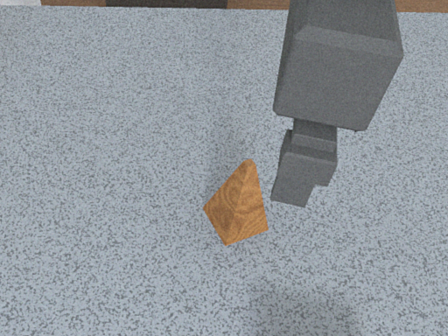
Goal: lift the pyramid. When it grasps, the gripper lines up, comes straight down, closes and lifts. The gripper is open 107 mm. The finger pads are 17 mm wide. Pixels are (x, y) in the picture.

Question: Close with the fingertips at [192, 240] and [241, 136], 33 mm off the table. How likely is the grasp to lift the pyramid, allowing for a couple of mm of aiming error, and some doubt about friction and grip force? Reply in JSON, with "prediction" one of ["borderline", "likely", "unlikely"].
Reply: {"prediction": "unlikely"}
